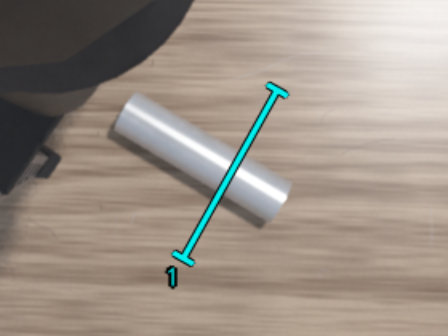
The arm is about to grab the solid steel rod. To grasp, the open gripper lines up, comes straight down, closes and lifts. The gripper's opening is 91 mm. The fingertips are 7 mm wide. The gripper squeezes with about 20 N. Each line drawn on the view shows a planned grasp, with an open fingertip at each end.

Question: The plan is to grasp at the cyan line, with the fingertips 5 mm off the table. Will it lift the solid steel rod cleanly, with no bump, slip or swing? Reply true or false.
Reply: true
